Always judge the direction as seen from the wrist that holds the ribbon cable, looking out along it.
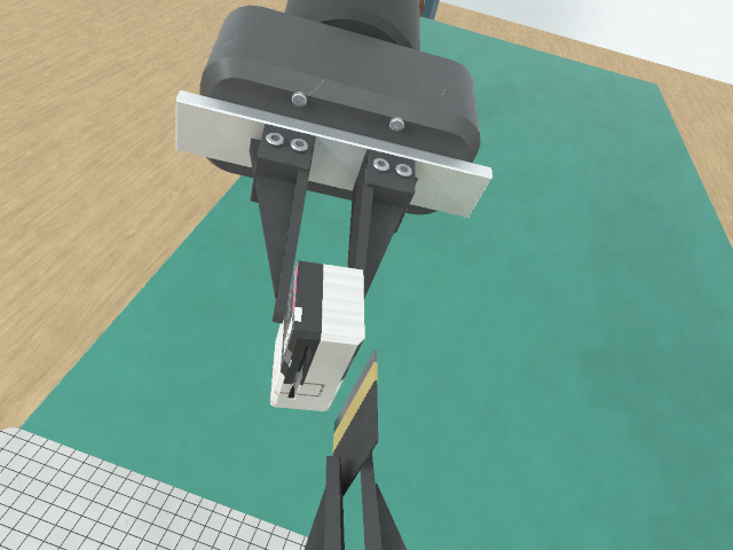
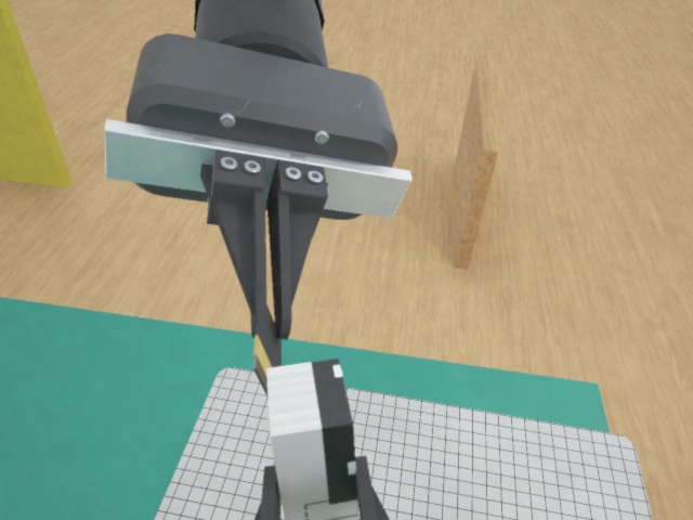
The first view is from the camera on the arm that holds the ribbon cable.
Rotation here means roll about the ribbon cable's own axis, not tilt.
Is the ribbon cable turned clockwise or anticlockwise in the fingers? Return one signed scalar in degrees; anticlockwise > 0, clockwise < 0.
-25
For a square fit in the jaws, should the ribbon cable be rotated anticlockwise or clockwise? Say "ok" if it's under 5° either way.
anticlockwise
